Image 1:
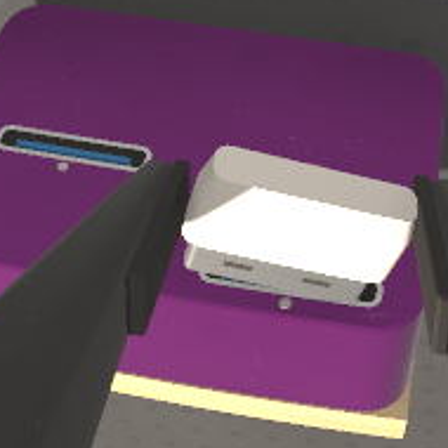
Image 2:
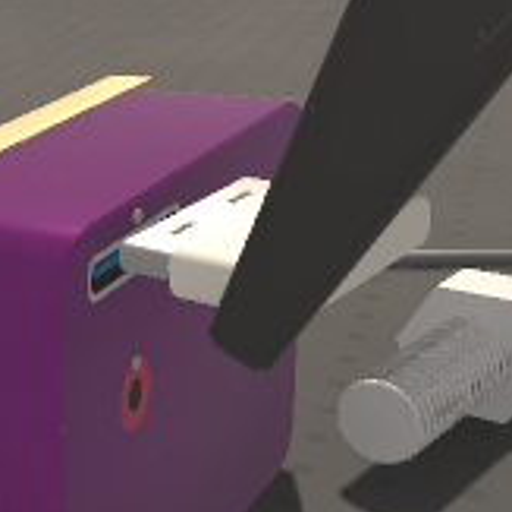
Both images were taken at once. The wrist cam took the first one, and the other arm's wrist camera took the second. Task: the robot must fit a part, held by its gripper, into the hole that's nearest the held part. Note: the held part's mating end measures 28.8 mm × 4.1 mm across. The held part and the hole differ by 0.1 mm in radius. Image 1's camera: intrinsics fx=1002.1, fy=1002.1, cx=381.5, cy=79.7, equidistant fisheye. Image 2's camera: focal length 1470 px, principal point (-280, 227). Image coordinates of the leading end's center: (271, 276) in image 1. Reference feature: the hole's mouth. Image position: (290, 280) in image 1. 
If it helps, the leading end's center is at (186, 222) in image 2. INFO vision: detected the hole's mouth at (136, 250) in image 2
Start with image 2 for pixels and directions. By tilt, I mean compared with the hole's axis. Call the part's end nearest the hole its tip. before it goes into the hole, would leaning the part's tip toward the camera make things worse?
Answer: no
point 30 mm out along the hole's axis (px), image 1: (294, 159)

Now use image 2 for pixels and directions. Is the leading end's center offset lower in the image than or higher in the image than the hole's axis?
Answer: higher

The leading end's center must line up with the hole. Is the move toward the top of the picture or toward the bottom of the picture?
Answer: down

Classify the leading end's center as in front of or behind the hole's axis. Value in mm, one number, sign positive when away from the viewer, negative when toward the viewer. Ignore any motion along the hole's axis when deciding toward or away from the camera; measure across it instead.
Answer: 1.0
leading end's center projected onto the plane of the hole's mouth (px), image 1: (271, 297)
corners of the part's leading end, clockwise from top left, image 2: (116, 244), (248, 174), (249, 201), (119, 273)
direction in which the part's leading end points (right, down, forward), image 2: [-0.60, -0.16, 0.79]
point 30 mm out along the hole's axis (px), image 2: (365, 282)
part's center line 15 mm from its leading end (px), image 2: (285, 241)

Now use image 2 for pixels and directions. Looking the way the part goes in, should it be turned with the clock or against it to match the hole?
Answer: With it

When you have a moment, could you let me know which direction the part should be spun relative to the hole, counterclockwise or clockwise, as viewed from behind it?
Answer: Clockwise
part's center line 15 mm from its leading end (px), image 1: (296, 226)
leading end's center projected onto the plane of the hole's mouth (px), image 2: (144, 216)

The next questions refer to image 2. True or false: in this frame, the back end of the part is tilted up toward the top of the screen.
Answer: False

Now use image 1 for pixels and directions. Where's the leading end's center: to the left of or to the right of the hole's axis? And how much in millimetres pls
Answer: left, 3.1 mm

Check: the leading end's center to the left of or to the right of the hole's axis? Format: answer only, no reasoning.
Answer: left
